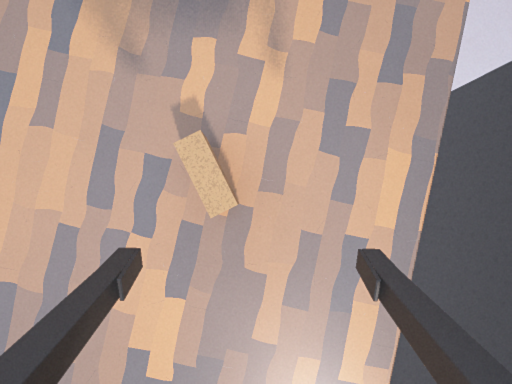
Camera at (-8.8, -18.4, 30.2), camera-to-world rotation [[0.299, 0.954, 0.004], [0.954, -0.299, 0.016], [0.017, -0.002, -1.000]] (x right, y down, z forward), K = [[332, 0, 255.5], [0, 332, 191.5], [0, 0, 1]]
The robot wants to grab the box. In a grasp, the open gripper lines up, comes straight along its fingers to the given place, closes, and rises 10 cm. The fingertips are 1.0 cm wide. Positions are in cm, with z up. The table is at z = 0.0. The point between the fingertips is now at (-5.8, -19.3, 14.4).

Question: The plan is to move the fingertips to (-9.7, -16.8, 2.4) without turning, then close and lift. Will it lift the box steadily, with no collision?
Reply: No.

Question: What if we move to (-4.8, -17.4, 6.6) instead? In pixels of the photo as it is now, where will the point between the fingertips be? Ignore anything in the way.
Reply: (280, 242)

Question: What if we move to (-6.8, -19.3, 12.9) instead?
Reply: (244, 235)

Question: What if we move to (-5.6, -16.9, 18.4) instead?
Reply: (315, 265)

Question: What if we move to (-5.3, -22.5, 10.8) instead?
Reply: (200, 271)
